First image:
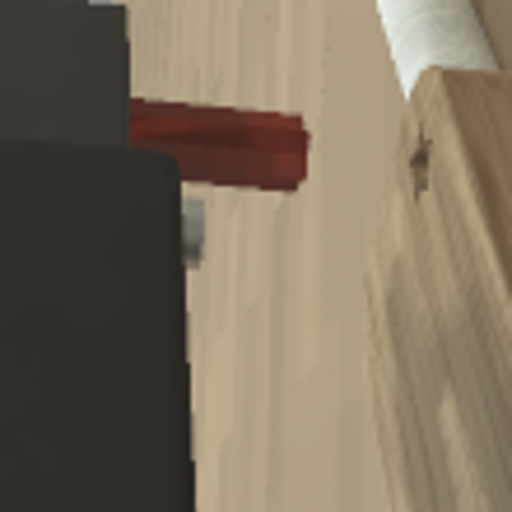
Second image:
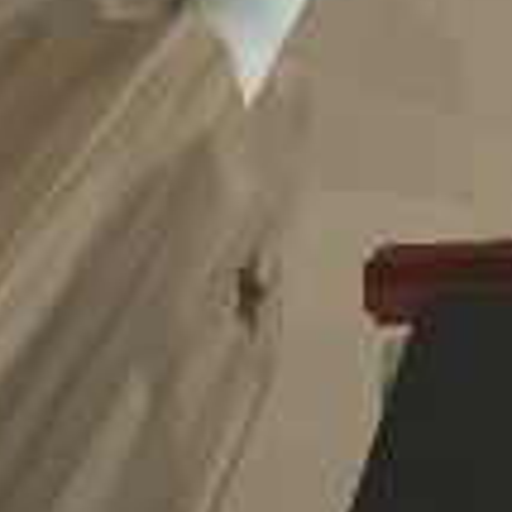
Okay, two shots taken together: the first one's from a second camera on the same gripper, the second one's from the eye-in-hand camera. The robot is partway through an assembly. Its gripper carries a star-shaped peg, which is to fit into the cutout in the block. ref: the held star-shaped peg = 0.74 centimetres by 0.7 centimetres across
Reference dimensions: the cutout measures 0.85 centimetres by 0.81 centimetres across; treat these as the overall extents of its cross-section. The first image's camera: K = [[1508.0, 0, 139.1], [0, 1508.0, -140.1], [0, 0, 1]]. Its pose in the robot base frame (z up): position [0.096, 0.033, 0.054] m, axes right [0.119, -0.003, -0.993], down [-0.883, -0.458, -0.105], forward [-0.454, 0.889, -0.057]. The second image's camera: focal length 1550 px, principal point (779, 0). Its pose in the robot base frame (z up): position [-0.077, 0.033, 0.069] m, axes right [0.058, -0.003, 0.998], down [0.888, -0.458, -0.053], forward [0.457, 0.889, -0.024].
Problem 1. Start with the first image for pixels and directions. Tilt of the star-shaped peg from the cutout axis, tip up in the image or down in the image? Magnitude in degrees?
0°

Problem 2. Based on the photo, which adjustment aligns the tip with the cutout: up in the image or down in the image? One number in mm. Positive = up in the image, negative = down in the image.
0.0

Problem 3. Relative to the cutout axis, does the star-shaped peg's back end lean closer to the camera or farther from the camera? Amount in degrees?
0°

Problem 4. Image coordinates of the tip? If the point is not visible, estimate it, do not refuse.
(304, 154)

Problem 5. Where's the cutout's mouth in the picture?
(420, 165)

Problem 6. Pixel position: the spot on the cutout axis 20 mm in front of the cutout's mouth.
(212, 145)

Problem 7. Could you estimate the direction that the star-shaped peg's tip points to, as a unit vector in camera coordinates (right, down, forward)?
[0.99, 0.11, 0.06]

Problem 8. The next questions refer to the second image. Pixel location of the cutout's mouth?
(249, 292)

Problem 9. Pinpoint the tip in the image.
(370, 286)

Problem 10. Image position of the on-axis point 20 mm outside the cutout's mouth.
(465, 282)

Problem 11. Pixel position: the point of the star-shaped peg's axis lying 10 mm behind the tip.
(479, 281)

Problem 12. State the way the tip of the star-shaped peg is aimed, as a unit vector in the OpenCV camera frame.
[-1.00, 0.05, 0.02]

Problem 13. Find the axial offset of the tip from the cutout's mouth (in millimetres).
11.2 mm

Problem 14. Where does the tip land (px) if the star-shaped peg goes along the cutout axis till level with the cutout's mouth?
(249, 292)

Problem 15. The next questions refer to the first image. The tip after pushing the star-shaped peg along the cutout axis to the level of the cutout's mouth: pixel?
(420, 165)
